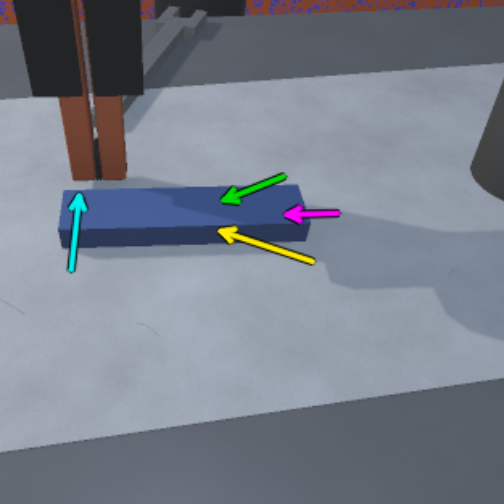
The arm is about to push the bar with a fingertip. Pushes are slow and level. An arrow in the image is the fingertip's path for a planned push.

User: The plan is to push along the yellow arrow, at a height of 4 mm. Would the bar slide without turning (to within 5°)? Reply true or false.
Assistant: false
